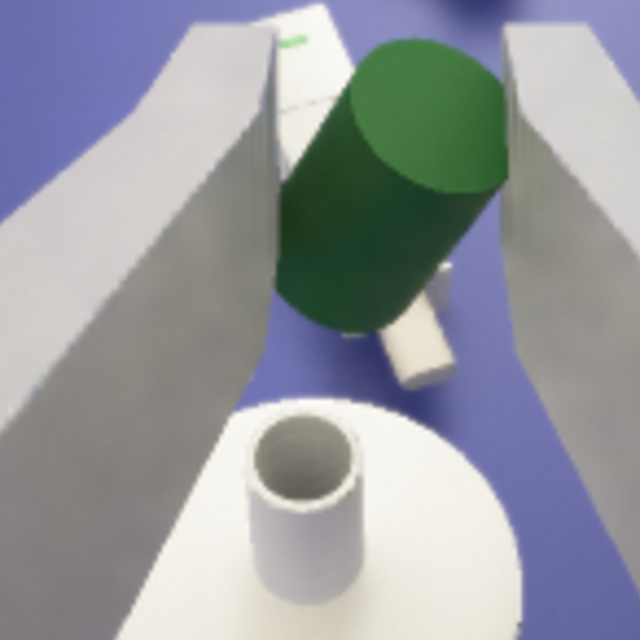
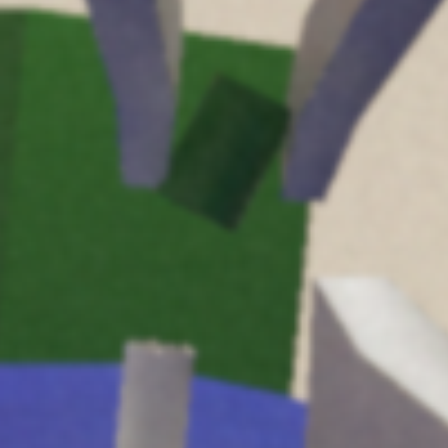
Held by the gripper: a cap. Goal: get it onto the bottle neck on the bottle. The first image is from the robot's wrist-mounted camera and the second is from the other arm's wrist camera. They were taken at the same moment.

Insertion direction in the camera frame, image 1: [0.00, 0.69, 0.73]
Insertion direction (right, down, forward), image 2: [-0.09, 0.99, 0.04]
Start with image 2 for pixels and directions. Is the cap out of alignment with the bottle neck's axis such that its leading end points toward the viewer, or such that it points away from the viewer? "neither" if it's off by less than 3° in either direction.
neither
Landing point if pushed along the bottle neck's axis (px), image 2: (181, 345)
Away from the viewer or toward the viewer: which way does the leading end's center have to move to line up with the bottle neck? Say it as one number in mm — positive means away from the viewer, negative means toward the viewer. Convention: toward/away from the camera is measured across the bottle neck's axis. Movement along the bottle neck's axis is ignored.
-6.2
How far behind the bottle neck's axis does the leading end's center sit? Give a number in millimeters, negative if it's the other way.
6.2
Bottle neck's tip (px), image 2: (160, 347)
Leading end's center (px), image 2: (194, 211)
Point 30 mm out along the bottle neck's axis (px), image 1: (291, 257)
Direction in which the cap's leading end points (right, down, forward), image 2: [-0.46, 0.88, 0.10]
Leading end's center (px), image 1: (338, 258)
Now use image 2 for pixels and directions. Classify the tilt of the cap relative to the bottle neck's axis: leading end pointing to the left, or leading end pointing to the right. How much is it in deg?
Left, 22°
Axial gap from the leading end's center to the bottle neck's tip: 21.3 mm
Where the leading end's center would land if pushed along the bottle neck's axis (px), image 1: (342, 397)
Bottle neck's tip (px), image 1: (303, 457)
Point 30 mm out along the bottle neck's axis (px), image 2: (178, 154)
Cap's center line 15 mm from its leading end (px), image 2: (238, 126)
